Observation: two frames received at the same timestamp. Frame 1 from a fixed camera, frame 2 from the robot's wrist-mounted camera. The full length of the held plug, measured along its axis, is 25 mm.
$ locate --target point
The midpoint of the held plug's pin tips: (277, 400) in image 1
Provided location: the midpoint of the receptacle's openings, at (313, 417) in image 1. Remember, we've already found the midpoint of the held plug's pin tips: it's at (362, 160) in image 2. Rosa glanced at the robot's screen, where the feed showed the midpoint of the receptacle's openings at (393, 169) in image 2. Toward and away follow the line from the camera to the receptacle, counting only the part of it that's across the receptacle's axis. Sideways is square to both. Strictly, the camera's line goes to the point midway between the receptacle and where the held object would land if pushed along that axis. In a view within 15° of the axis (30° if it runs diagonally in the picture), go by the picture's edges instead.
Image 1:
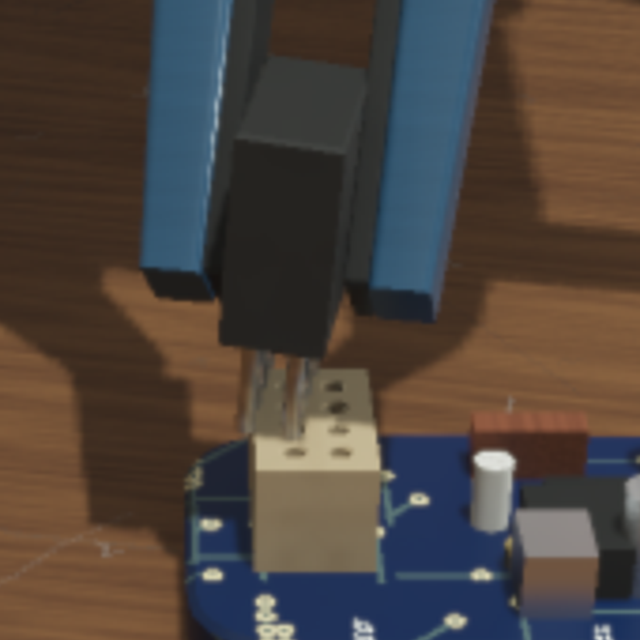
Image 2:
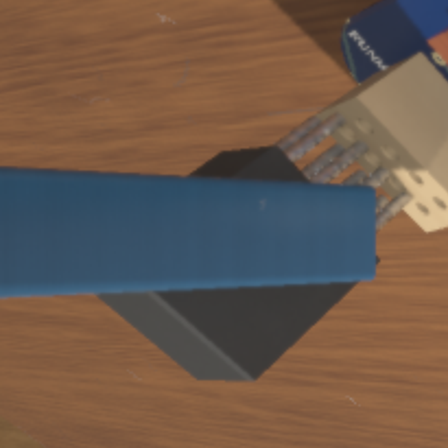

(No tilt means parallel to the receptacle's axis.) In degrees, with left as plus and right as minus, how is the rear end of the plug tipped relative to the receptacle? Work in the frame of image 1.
-3°
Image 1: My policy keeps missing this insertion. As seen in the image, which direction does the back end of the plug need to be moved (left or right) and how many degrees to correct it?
Left, 3 degrees
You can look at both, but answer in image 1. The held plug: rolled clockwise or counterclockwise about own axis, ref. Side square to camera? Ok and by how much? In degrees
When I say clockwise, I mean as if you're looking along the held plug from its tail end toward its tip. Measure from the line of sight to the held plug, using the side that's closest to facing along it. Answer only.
6° clockwise
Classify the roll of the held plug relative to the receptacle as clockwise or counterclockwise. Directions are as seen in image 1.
clockwise
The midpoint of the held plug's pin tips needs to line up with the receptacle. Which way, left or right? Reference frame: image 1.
right
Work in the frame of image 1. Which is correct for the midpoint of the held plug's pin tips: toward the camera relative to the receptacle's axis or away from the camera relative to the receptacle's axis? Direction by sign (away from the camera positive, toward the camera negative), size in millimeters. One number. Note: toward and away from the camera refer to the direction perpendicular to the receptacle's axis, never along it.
2.0
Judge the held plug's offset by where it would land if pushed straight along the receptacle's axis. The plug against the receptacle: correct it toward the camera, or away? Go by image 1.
toward the camera
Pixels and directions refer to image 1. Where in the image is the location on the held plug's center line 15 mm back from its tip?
(293, 222)
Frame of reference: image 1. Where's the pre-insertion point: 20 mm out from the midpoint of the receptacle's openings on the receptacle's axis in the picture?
(322, 173)
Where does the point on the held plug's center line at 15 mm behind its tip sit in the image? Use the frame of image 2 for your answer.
(248, 253)
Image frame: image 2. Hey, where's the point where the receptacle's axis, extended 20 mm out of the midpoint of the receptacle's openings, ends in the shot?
(230, 298)
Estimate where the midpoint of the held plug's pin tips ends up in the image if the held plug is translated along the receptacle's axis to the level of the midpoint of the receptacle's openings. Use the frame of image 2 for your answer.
(365, 158)
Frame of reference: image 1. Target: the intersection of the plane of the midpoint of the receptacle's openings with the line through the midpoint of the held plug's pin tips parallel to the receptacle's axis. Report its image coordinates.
(277, 404)
